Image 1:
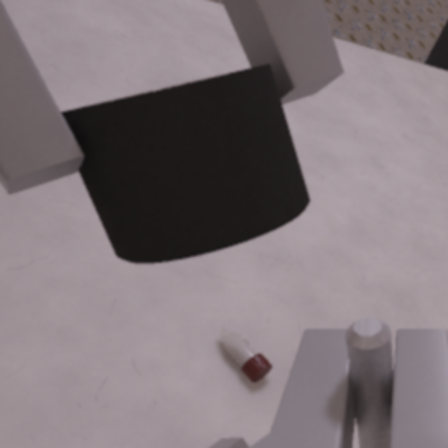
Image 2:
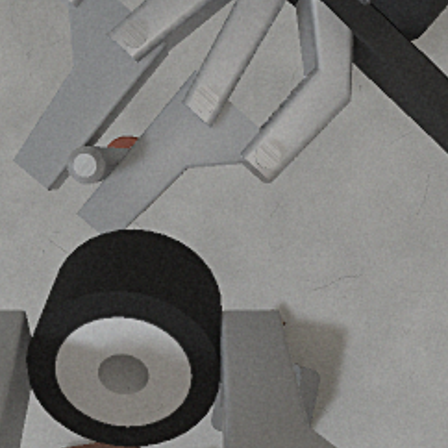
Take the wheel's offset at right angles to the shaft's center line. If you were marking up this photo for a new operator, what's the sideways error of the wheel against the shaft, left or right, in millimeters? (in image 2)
Right, 10 mm
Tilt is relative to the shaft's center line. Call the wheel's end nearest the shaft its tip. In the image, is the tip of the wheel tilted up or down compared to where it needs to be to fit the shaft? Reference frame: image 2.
up
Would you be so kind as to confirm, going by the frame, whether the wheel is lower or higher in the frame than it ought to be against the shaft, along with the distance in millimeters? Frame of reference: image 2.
Lower, 22 mm
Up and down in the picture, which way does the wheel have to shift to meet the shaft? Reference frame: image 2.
Up
